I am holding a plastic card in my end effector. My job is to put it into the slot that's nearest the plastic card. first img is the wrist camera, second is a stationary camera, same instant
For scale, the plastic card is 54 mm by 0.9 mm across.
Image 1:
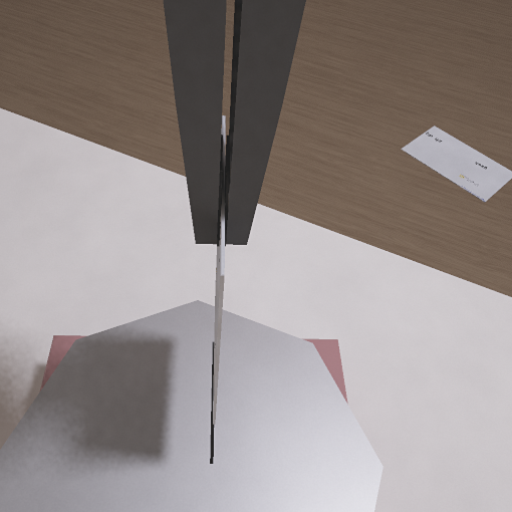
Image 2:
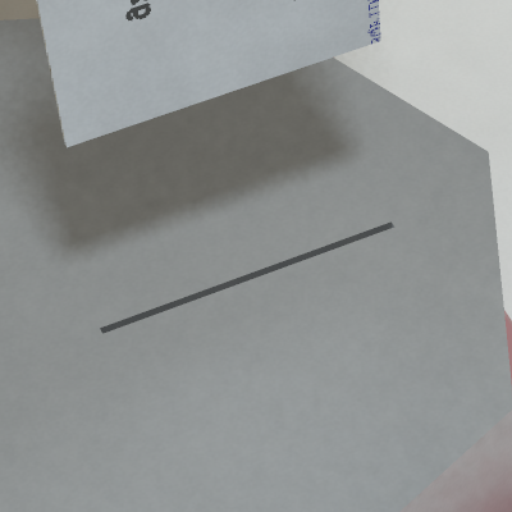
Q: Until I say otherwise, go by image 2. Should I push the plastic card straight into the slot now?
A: Yes. It's lined up and straight, so slide it straight in.
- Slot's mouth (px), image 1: x=212, y=398
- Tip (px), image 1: x=215, y=351
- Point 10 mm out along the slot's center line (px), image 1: x=213, y=388
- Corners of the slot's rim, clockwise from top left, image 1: x=212, y=343, x=215, y=343, x=213, y=461, x=209, y=461
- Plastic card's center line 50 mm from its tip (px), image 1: x=219, y=271
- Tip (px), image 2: x=226, y=92
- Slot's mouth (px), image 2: x=249, y=276
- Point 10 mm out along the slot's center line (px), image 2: x=244, y=237
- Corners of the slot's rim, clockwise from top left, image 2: x=104, y=326, x=386, y=223, x=389, y=228, x=107, y=331
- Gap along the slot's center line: 43.8 mm
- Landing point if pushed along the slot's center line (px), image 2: x=249, y=276
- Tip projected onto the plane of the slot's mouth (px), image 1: x=213, y=398
